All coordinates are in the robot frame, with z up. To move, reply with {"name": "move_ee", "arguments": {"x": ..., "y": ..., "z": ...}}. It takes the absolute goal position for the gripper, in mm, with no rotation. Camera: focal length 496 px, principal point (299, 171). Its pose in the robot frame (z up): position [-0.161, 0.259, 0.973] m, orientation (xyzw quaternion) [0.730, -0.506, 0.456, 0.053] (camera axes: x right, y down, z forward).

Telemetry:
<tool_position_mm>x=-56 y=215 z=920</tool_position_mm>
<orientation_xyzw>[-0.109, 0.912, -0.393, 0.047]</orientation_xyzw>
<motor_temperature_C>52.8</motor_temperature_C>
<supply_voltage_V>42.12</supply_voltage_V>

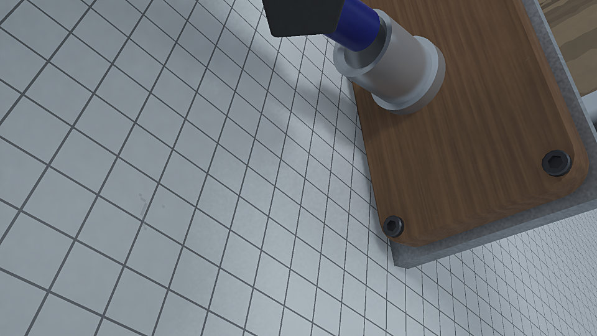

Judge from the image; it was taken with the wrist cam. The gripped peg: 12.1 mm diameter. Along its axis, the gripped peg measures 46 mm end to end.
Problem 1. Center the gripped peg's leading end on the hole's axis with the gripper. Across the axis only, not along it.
{"name": "move_ee", "arguments": {"x": -56, "y": 215, "z": 917}}
